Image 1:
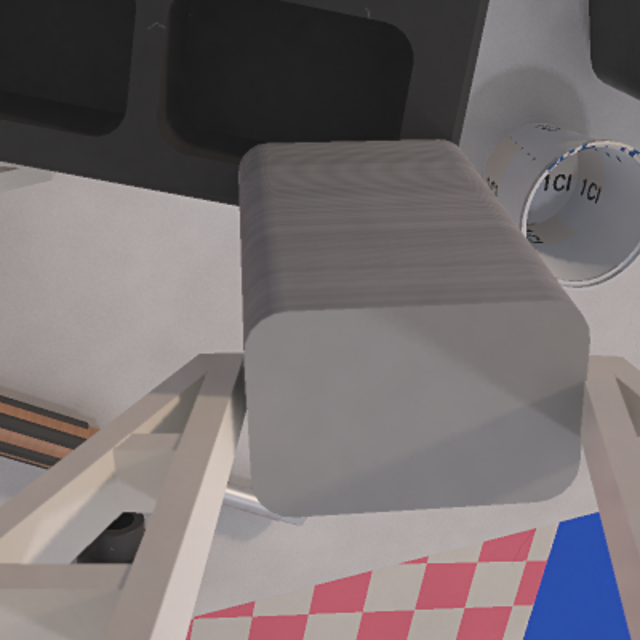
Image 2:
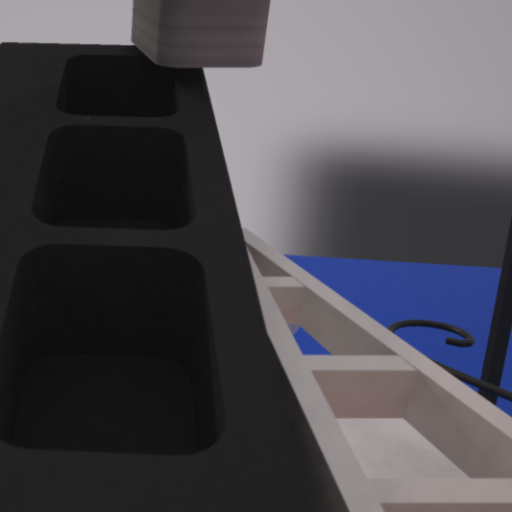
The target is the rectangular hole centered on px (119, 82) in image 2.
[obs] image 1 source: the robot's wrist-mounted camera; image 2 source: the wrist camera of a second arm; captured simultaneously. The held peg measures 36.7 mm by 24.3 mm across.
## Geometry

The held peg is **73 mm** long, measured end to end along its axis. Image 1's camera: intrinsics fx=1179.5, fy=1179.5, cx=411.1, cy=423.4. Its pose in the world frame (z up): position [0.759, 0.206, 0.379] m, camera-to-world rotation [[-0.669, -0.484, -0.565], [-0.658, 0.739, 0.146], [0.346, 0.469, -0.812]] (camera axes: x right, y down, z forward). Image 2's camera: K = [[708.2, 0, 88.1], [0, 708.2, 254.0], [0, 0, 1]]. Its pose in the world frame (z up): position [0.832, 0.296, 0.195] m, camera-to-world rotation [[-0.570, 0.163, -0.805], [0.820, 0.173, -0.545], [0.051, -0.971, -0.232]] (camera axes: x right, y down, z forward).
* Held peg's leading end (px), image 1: (354, 216)
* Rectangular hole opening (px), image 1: (284, 90)
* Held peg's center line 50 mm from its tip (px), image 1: (392, 331)
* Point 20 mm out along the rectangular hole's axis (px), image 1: (271, 111)
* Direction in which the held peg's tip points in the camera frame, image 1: [-0.14, -0.44, 0.89]
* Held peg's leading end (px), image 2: (191, 51)
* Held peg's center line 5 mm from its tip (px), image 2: (193, 30)
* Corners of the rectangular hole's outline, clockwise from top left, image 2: (67, 53), (173, 56), (182, 118), (53, 114)
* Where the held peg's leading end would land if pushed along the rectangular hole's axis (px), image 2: (190, 63)
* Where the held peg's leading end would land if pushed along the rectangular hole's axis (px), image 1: (355, 212)

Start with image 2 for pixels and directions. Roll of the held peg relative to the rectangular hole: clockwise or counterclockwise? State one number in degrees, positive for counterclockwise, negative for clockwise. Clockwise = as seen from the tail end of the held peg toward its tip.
+11

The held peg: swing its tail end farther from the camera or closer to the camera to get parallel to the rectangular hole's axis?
Closer

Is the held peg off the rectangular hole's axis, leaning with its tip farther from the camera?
No

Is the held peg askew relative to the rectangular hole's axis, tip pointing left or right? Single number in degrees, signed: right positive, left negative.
0

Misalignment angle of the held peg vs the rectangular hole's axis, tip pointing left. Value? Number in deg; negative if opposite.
0

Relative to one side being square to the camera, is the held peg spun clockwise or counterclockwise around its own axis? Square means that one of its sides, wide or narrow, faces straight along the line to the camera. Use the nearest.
Counterclockwise

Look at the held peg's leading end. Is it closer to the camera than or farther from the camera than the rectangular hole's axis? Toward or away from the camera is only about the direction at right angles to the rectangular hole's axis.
Farther

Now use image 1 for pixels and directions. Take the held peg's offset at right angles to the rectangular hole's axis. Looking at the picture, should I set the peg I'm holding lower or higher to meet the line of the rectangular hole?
higher

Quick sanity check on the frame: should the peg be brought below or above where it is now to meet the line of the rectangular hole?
Above

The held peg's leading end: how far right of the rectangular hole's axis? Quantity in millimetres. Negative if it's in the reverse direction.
+10.9

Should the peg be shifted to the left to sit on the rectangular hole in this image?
Yes
